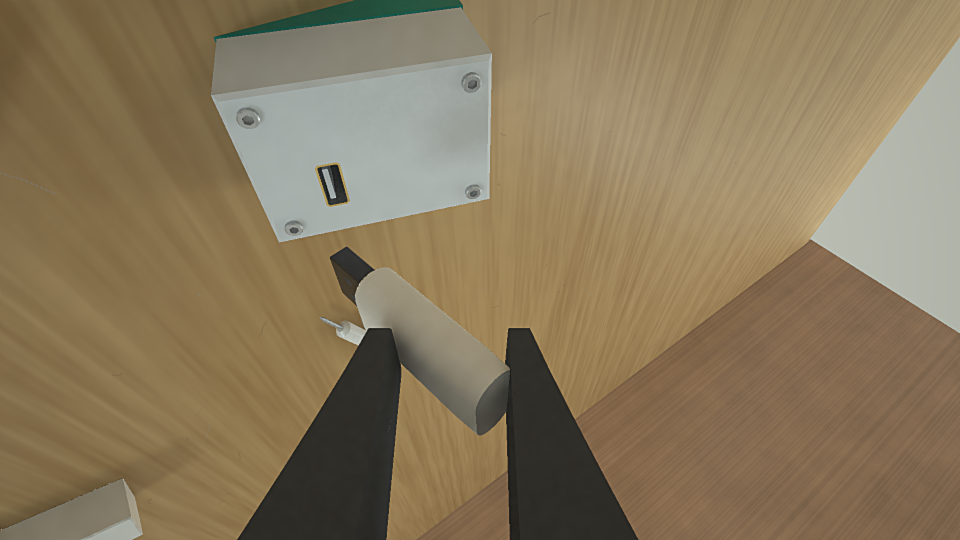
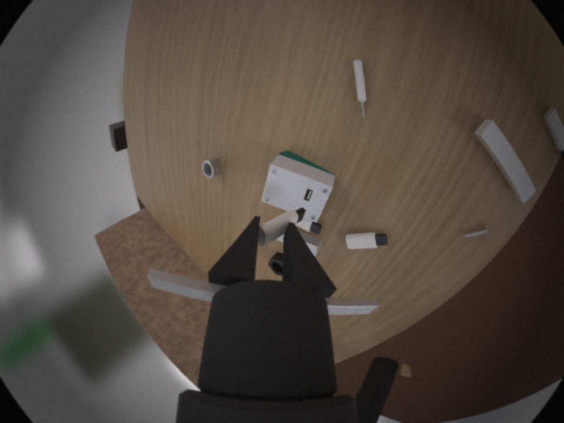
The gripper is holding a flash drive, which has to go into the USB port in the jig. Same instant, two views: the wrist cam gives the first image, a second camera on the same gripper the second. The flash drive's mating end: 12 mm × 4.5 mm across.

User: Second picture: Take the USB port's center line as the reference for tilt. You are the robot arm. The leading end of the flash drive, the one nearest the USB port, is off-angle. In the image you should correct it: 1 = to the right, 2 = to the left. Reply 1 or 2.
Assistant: 2
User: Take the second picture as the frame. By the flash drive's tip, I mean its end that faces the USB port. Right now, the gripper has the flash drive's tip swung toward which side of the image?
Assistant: Right
